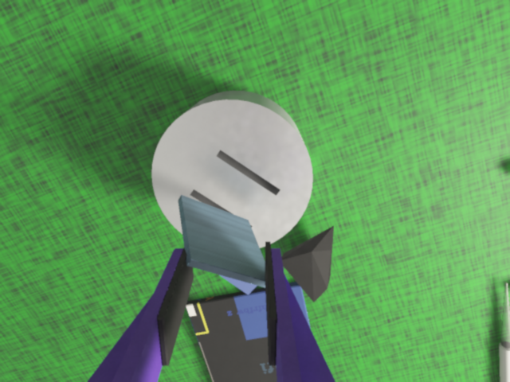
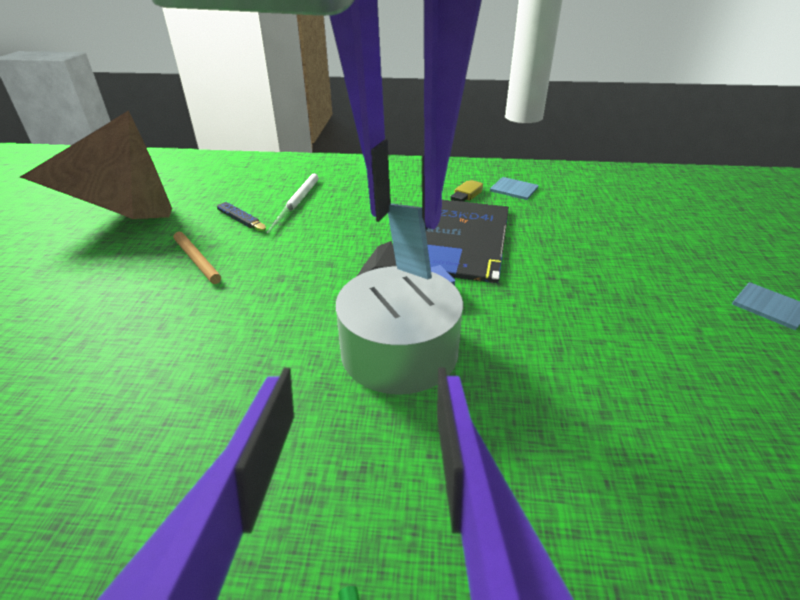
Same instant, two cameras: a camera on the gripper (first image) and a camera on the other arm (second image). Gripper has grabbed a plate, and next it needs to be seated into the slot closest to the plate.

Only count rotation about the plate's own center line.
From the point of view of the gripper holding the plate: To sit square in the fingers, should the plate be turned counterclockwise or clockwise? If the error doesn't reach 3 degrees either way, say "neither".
Counterclockwise
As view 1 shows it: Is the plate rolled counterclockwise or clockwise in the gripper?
Clockwise
